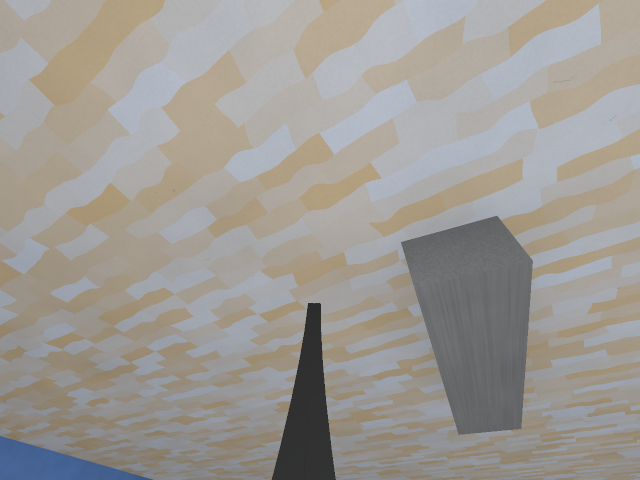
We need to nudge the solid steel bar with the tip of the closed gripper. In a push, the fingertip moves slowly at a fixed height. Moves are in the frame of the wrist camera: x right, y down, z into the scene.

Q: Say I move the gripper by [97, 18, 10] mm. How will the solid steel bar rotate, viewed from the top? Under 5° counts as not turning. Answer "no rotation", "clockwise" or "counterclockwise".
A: clockwise

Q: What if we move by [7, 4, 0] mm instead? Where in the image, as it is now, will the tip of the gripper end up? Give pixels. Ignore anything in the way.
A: [330, 319]

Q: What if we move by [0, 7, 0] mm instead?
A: [314, 326]
